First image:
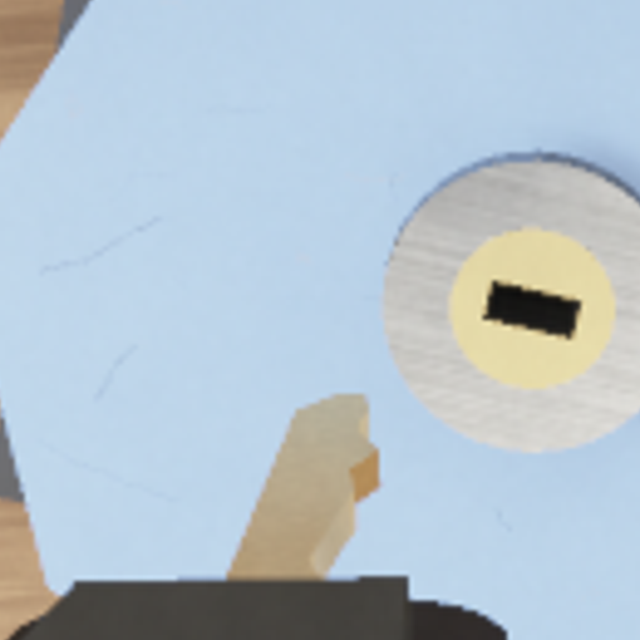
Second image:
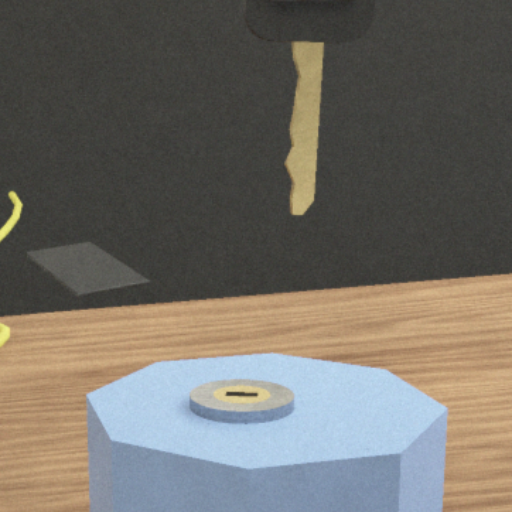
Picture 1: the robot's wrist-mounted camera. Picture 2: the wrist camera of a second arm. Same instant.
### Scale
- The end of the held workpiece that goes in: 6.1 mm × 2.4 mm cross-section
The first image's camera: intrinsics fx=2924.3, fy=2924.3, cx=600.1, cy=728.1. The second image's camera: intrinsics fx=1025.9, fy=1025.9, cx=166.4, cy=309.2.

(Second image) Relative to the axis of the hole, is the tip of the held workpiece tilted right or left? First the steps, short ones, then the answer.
Tip at (296, 214)
30 mm back along its center line: (305, 58)
If it were straight, that would be at (299, 58)
The difference has a component of 6.3 px right
At about 5.26 px/mm, that's 6.3 / 5.26 = 1.2 mm
Its rear end leans asin(1.2 / 30) = 2° that way, so its tip points left
=> left

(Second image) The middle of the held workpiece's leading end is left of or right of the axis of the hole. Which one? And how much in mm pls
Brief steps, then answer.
Tip at (296, 214), hole at (241, 394)
Gap along the axis ≈ 38.9 mm
Pushed straight in, it lands at (293, 401)
Its miss has a component of 51.4 px right
Scale that way ≈ 4.8 px/mm
Offset = 51.4 / 4.8 = 10.7 mm
=> 10.7 mm right

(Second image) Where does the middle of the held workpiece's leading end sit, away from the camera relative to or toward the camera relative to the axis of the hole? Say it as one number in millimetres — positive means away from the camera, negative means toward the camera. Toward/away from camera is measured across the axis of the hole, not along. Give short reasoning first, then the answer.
The second image: tip at (296, 214), hole at (241, 394)
The first image: tip at (353, 412), hole at (532, 309)
Let g be the gap along the axis, d the offset away from the second image's camera, and s the offset to the right in the second image
s ≈ 10.7 mm
In the second image it looks 35.8 mm out along the axis: 0.95 g + 0.31 d - 0.01 s = 35.8
In the first image it looks 7.0 mm out along the axis: 0.3 g + 0.95 d - 0.09 s = 7.0
Solving: g = 39.1 mm, d = -4.0 mm
=> -4.0

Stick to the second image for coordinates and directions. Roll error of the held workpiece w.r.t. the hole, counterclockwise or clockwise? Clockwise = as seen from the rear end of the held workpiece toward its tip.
counterclockwise
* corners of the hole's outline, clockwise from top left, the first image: (491, 279), (582, 300), (573, 339), (482, 319)
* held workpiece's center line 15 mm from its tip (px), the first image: (321, 500)
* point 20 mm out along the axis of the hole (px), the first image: (525, 398)
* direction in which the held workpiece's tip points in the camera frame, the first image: [0.04, -0.43, 0.90]
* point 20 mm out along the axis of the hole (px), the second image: (242, 302)
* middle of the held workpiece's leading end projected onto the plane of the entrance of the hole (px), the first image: (395, 235)
